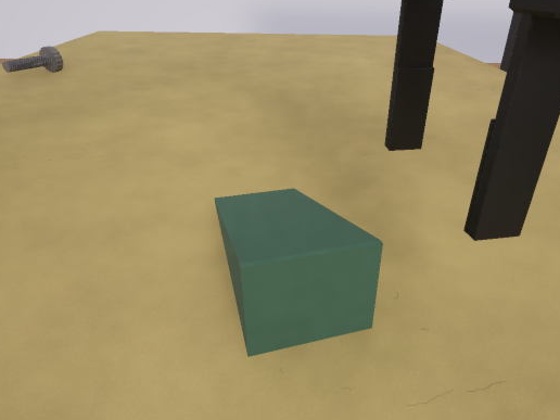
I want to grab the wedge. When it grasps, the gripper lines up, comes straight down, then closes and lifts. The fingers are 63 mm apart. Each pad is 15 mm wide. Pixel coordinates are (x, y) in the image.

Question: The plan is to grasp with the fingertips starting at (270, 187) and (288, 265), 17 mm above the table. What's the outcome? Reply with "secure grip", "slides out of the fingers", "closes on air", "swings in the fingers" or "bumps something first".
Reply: bumps something first
